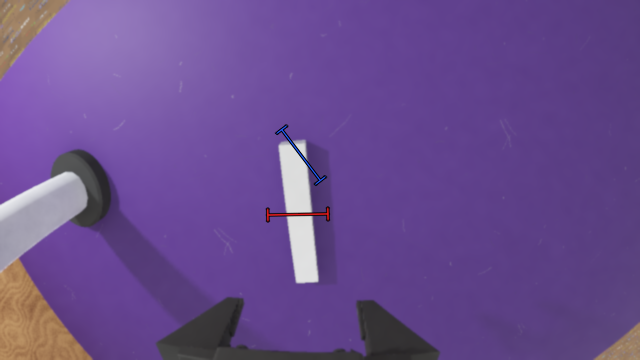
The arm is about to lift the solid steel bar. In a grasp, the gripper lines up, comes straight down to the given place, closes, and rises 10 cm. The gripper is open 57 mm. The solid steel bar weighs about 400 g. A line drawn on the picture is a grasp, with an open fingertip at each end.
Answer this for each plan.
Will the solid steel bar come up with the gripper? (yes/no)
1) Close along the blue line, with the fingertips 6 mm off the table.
no
